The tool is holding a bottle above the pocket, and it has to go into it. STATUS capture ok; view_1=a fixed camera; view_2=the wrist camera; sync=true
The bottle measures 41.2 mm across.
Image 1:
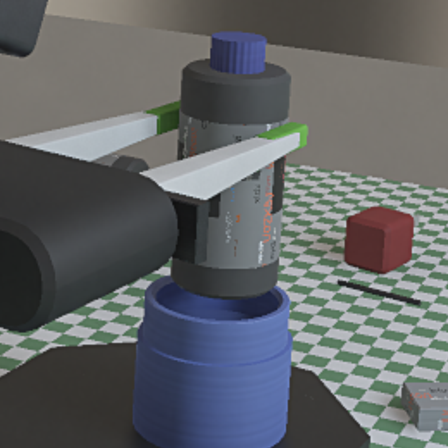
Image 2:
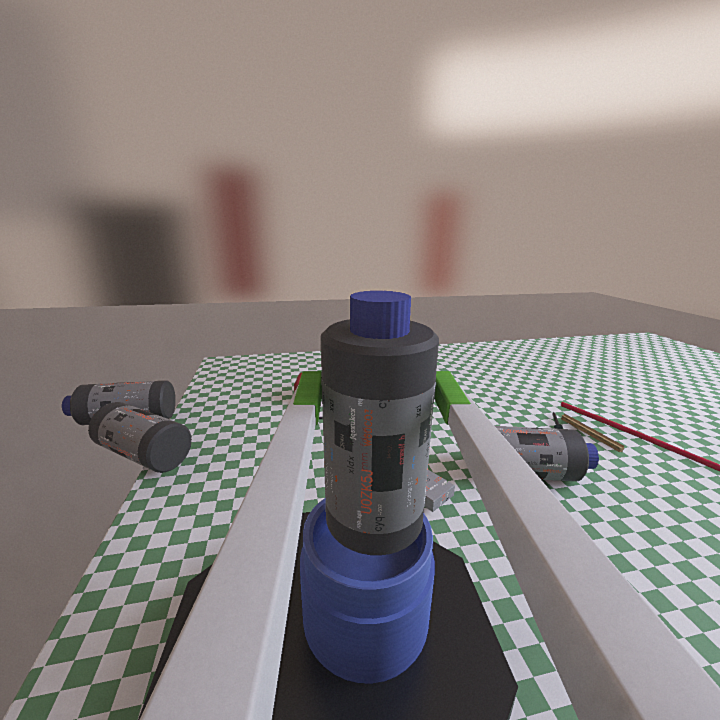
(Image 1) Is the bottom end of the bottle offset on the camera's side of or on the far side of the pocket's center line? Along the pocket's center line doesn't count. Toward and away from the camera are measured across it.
Camera's side
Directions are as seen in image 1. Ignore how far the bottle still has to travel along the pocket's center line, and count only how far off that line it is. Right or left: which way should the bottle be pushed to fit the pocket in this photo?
It should be pushed to the left.
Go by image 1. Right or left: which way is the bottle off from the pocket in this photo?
It's off to the right.
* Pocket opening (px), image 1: x=217, y=295
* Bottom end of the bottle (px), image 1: x=223, y=281
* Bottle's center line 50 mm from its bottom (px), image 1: x=231, y=155
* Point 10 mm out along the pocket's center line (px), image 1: x=219, y=270
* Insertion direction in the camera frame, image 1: [-0.07, 0.99, 0.13]
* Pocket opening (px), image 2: x=367, y=528
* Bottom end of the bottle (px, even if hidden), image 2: x=374, y=518
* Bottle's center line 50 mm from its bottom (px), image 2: x=377, y=415
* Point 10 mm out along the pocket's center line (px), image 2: x=368, y=510
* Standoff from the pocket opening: 6.2 mm
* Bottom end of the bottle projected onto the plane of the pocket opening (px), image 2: x=373, y=529
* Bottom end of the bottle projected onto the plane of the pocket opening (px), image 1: x=222, y=297
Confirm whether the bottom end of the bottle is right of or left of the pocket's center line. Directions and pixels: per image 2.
Right
